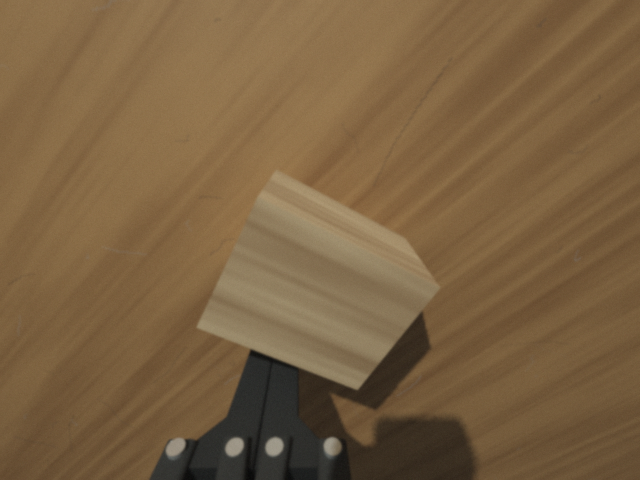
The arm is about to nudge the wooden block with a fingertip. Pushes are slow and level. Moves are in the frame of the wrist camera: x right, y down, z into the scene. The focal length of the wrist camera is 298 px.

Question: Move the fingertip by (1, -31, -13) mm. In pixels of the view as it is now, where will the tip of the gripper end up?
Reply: (275, 288)

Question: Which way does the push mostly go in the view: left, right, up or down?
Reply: up

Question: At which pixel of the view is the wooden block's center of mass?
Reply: (315, 275)

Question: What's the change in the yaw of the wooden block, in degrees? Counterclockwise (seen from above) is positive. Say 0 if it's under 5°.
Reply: -8
